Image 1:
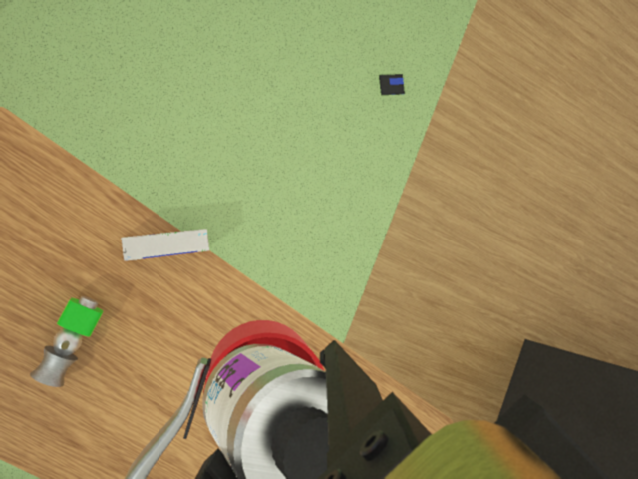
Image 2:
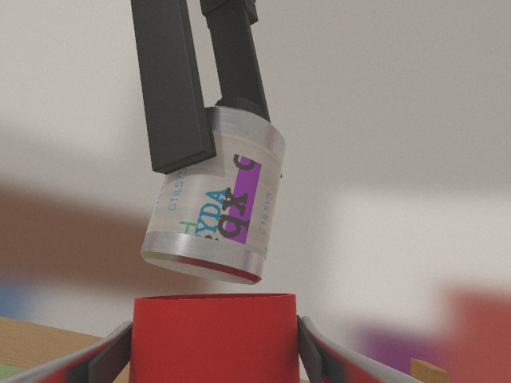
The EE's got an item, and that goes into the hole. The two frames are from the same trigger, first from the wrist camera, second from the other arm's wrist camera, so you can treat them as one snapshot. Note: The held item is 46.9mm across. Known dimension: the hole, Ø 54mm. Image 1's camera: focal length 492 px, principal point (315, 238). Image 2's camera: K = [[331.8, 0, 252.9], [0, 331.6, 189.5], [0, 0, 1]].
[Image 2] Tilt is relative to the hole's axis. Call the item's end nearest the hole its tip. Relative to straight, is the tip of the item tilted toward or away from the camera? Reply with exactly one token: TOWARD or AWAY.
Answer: TOWARD

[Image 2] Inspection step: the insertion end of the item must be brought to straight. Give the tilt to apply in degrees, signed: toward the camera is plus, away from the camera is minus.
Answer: -3°

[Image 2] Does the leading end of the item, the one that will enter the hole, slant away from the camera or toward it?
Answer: toward

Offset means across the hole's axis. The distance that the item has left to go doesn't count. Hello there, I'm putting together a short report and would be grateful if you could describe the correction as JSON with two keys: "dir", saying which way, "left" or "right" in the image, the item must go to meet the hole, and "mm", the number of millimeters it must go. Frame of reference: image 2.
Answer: {"dir": "right", "mm": 6.3}

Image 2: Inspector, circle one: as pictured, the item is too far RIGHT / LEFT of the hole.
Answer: Left

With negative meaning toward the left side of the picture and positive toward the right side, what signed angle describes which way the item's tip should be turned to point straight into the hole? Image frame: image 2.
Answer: +13°

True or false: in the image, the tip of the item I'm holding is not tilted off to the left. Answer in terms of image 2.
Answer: False

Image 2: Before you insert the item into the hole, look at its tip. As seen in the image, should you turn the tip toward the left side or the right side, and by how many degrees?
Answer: The right side, 13 degrees

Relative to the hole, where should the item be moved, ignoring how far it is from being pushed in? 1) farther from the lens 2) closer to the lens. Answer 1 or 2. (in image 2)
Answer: 2
